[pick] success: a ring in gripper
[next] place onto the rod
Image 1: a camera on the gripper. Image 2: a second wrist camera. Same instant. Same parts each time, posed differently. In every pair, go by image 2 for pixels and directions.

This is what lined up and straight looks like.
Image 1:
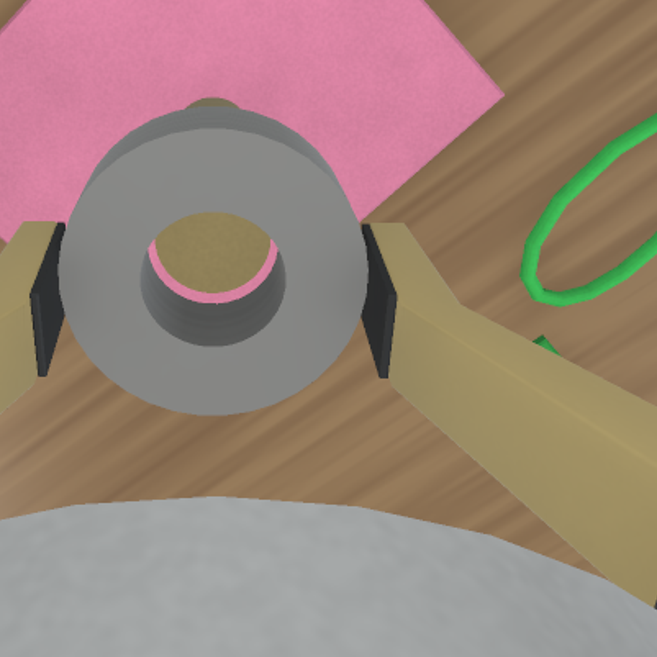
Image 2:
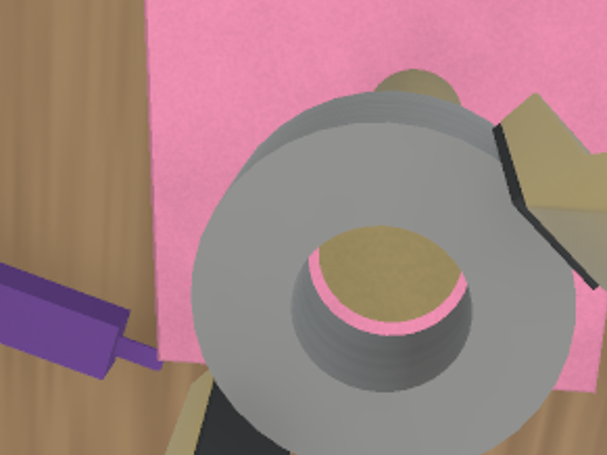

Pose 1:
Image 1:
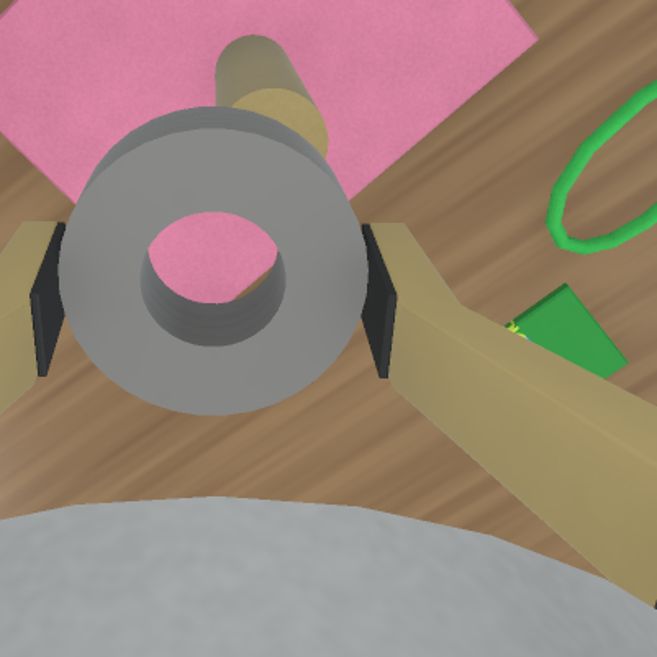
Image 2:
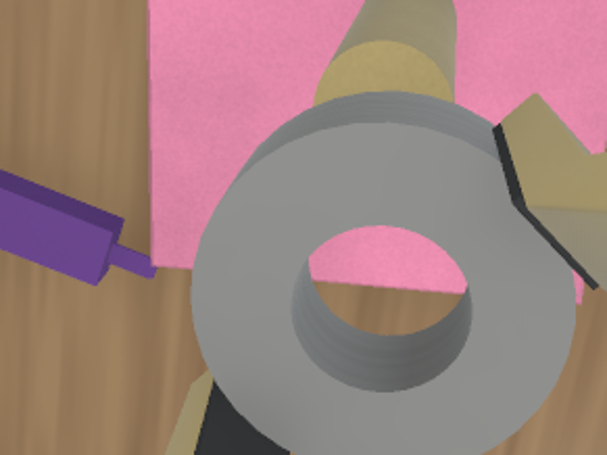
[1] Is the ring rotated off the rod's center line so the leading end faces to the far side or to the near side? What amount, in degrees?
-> 0 degrees
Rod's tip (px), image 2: (383, 112)
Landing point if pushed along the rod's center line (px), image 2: (395, 229)
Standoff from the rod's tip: 11.2 mm
